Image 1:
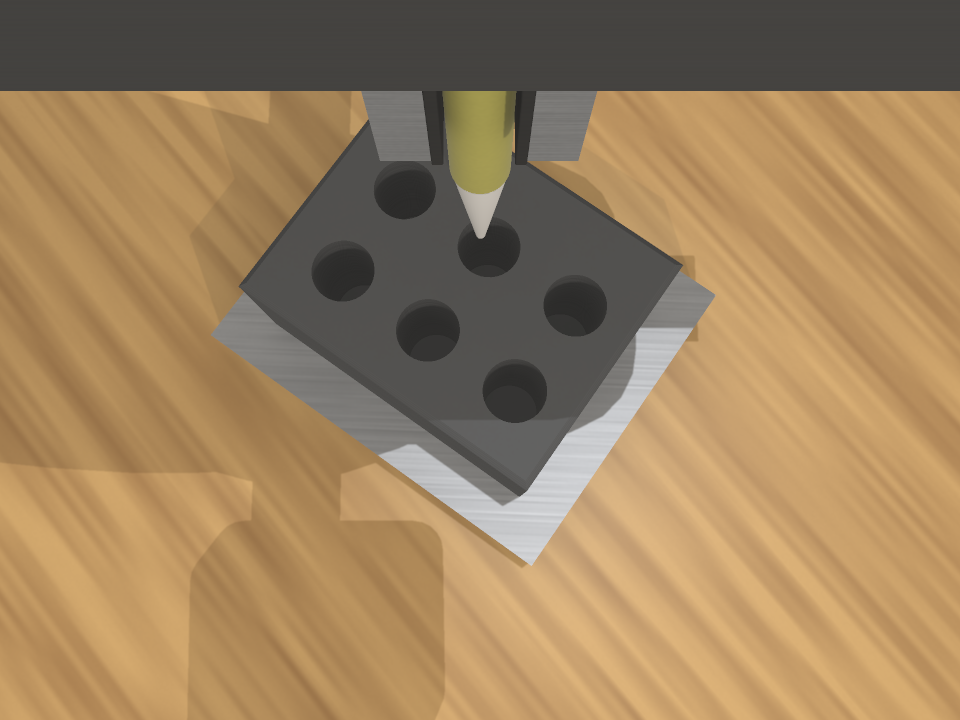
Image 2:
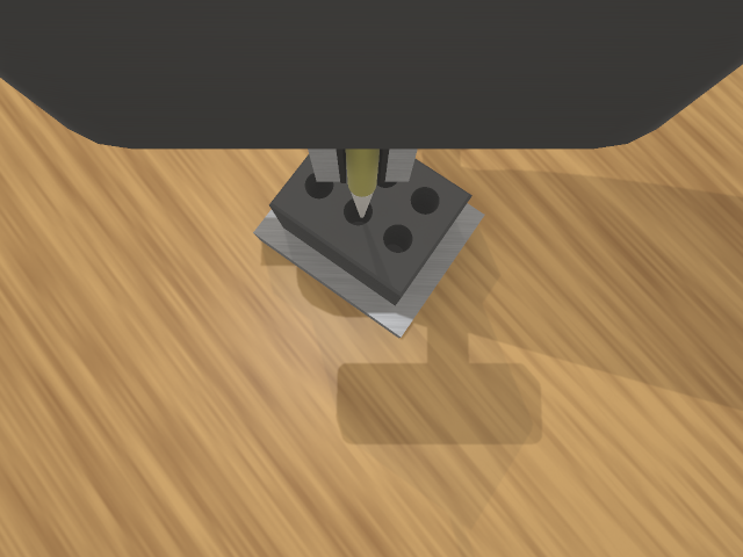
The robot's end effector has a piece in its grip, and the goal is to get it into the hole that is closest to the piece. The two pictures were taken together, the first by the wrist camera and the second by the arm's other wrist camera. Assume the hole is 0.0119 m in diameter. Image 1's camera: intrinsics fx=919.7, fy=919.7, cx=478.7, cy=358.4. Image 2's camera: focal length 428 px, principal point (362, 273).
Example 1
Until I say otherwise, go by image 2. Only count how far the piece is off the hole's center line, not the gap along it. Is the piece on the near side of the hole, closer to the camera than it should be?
Yes

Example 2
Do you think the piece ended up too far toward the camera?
Yes

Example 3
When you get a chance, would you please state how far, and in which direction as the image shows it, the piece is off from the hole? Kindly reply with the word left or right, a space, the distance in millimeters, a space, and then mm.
right 1.5 mm

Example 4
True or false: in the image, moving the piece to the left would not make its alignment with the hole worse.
True
